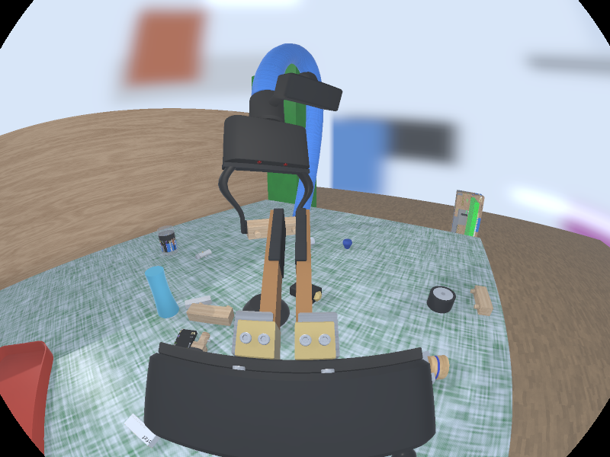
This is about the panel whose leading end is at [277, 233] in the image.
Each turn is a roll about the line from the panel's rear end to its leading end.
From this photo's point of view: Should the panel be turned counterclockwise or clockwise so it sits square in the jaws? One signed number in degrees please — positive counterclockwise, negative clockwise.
-6

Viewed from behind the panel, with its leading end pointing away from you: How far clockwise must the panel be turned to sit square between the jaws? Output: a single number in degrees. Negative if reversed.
-6
